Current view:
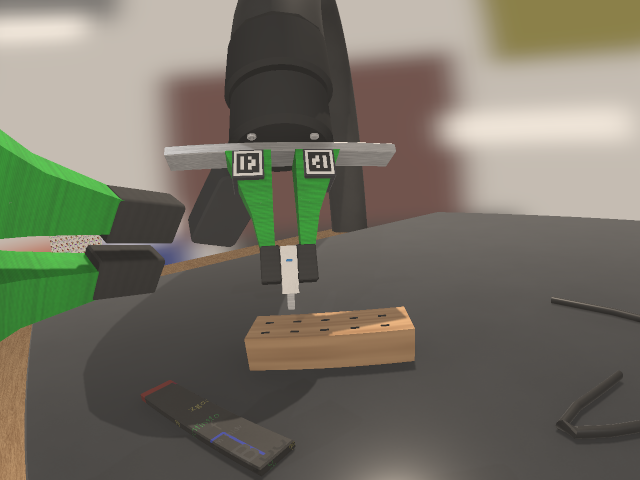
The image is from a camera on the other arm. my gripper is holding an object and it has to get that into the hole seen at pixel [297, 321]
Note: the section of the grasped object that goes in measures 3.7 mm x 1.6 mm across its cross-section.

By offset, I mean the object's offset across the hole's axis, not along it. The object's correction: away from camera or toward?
Away from the camera.
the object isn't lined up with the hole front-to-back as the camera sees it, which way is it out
forward, toward the camera
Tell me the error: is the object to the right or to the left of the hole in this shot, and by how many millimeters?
To the left, 2.2 millimeters
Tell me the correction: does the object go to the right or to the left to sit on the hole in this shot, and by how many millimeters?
To the right, 2.2 millimeters
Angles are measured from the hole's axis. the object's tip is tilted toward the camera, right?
yes
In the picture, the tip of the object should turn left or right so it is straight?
right
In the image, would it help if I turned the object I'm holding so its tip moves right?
Yes
